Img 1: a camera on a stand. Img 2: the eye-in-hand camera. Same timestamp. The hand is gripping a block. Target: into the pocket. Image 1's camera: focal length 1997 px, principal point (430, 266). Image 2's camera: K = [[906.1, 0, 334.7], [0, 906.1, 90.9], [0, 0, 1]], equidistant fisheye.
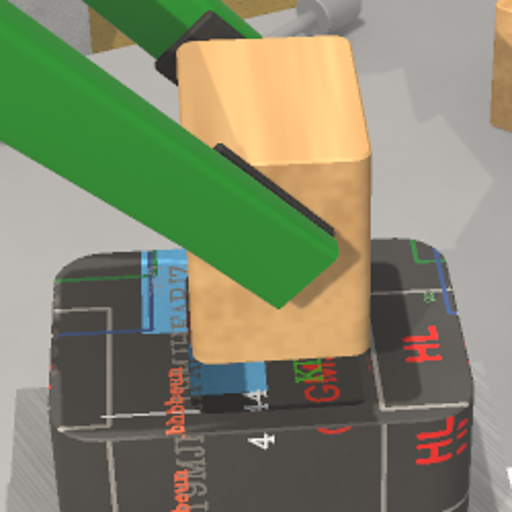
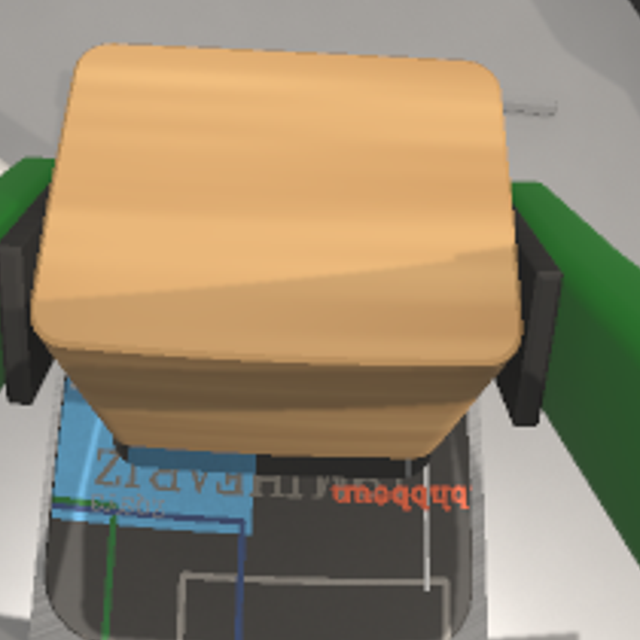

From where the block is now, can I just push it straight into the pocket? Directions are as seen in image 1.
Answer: Yes. It's lined up and straight, so guide it straight in.
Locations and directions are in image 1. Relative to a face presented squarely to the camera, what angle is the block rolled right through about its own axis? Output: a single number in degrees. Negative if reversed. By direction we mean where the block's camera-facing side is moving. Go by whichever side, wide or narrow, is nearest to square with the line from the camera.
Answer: 3
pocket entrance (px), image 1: (276, 334)
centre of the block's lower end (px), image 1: (275, 291)
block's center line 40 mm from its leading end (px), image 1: (270, 100)
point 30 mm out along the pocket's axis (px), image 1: (273, 198)
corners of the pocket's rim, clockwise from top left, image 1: (184, 270), (353, 261), (376, 403), (190, 415)
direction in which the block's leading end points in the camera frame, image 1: [-0.03, 0.81, 0.58]
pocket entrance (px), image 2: (275, 360)
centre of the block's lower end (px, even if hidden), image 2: (277, 337)
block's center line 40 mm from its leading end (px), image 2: (281, 194)
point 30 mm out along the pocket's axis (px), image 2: (279, 279)
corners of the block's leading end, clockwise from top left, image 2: (133, 224), (430, 238), (437, 454), (109, 441)
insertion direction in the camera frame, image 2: [-0.07, 0.56, 0.83]
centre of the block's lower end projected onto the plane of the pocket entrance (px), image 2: (276, 360)
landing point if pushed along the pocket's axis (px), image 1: (276, 334)
